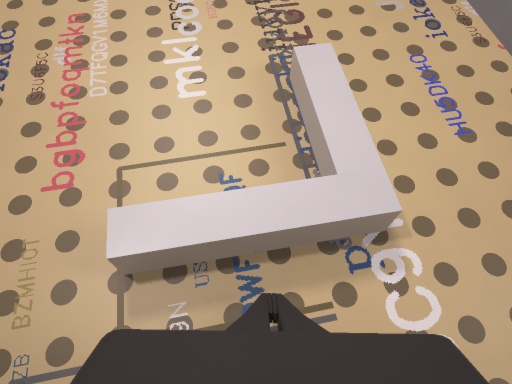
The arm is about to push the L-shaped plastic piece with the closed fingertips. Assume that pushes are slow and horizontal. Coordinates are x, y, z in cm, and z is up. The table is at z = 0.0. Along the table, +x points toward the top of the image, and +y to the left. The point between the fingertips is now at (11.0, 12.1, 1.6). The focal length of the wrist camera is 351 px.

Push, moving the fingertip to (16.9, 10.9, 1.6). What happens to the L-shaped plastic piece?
It slides along with almost no turn.

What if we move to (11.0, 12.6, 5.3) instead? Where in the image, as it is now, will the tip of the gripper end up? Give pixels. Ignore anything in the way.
(263, 278)

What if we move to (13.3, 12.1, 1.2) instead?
(269, 258)

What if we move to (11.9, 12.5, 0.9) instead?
(261, 285)
